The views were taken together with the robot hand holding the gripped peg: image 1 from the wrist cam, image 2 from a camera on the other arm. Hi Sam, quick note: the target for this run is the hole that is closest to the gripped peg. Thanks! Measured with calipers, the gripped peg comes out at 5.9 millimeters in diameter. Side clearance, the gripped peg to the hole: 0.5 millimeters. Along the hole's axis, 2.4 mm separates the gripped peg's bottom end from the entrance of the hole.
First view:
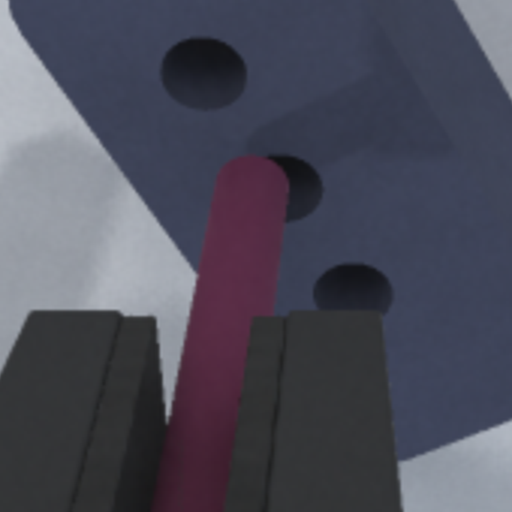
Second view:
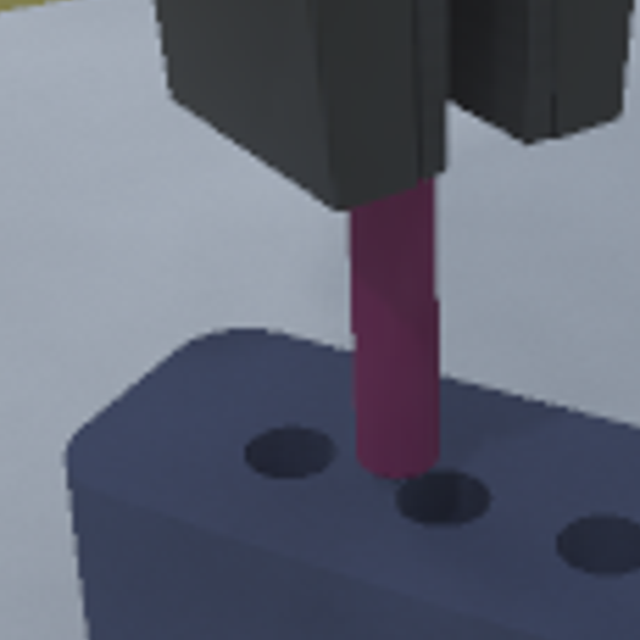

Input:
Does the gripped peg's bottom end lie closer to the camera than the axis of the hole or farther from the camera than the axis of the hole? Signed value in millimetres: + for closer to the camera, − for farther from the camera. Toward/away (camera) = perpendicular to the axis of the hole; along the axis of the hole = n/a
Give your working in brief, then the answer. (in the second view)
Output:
The second view: leading end at [398, 462], hole at [442, 497]
The first view: leading end at [253, 181], hole at [281, 188]
Let g be the gap along the axis, d the offset away from the second view's camera, and s the offset to the right in the second view
s ≈ -3.1 mm
In the second view it looks 2.5 mm out along the axis: 0.81 g + 0.59 d + 0.01 s = 2.5
In the first view it looks -0.4 mm out along the axis: 0.6 g - 0.71 d + 0.36 s = -0.4
Solving: g = 2.4 mm, d = 1.0 mm
=> -1.0
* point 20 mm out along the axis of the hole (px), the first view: [258, 360]
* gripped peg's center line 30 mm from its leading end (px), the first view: [208, 462]
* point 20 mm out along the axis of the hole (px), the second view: [442, 248]
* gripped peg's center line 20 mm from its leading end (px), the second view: [392, 206]
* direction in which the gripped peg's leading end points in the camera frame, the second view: [0.06, 0.92, 0.39]
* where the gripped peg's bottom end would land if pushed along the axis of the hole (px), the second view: [398, 490]
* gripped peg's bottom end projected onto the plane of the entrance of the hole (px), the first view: [255, 163]
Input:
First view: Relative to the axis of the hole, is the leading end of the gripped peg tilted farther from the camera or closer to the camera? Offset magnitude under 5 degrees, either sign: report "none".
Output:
none
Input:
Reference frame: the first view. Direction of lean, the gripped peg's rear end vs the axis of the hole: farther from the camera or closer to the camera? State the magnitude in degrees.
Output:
closer, 1 degree
